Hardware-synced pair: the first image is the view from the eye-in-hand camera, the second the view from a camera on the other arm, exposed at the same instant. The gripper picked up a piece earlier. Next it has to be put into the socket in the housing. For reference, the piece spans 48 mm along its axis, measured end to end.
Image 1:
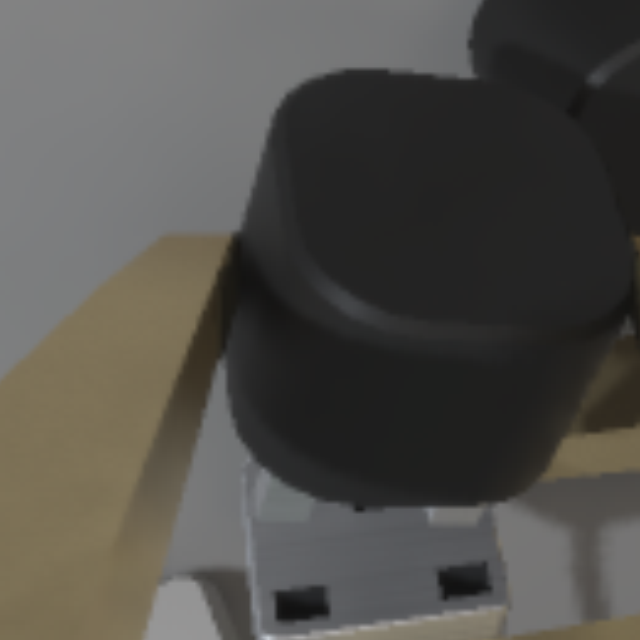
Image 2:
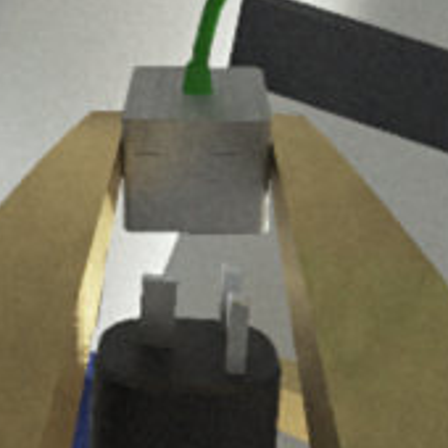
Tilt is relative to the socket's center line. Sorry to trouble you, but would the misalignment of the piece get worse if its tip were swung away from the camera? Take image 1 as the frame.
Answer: No
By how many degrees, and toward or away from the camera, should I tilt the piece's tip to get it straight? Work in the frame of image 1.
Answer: 5 degrees, away from the camera.
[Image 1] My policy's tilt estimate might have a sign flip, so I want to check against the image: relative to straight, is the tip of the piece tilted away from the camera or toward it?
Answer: The tip is tilted toward the camera.
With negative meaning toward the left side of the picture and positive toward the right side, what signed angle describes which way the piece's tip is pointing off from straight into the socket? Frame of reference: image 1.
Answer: -12°
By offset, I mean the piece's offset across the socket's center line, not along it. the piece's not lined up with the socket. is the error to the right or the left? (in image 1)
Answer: to the left
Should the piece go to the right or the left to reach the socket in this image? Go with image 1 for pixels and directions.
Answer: The right
